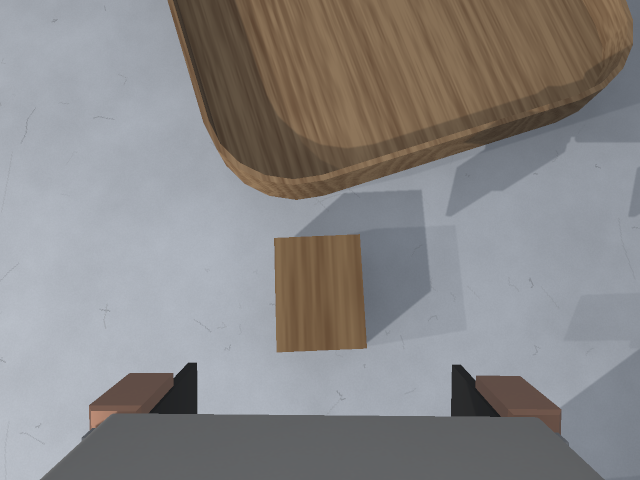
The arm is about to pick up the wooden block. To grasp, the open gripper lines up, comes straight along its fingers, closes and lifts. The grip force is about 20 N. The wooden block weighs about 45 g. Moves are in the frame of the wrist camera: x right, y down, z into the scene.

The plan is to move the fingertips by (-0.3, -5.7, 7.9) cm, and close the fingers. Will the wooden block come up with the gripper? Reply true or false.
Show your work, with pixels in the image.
Open fingertips: (234, 232) and (401, 233)
Their height above the table: 2.4 cm
Way in: clear.
The fingers overlap it by 0.9 cm from their tips.
Width at the pads: 4.3 cm
Once gripped, the pads press on it head-on.
Weight: about 45 g
Center of mass: (319, 294)
The pads can hold that.
Answer: true

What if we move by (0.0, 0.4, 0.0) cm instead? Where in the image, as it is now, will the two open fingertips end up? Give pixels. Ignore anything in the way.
(199, 402) and (452, 404)
